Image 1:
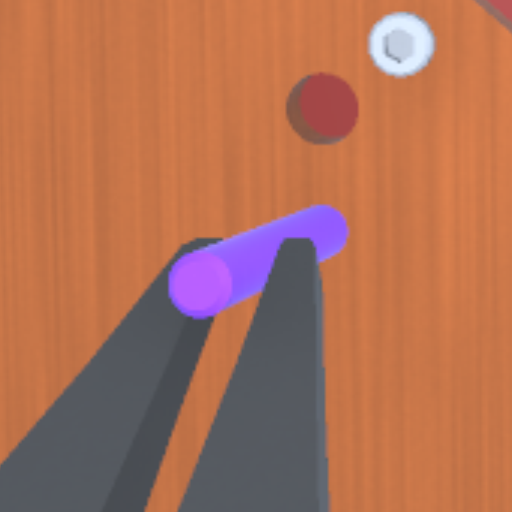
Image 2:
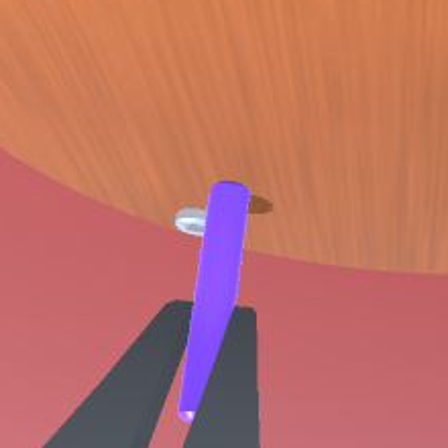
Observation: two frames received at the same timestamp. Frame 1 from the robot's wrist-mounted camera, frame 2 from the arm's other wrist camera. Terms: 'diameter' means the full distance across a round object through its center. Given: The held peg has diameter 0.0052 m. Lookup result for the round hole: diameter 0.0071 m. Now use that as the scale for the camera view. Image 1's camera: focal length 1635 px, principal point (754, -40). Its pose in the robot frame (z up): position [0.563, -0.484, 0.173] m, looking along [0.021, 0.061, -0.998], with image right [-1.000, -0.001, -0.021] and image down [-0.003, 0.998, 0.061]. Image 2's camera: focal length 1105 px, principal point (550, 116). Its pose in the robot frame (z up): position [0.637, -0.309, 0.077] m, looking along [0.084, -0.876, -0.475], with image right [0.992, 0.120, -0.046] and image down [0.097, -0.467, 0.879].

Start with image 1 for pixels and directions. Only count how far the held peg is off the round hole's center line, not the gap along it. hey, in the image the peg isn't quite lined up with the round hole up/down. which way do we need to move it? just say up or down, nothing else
up

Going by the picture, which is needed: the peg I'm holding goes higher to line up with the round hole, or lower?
higher

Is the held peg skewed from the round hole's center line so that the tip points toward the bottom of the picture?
Yes

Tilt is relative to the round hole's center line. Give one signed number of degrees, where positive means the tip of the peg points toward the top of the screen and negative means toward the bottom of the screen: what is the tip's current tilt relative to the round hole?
-4.8
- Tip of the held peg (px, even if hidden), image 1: (323, 230)
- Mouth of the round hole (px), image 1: (322, 109)
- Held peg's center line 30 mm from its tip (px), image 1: (199, 285)
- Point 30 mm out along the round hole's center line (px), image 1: (215, 166)
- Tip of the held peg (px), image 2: (230, 185)
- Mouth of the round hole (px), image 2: (248, 204)
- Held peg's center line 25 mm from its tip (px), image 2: (204, 374)
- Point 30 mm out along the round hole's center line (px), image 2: (208, 414)
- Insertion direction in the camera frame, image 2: [0.05, -0.88, 0.48]
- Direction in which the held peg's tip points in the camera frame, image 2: [0.01, -0.92, 0.40]
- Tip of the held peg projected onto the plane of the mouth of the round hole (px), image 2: (233, 169)
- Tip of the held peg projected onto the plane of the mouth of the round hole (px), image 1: (330, 225)

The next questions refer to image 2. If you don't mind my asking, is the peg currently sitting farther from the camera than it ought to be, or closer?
closer

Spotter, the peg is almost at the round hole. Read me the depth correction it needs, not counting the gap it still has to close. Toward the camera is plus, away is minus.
-11.2 mm
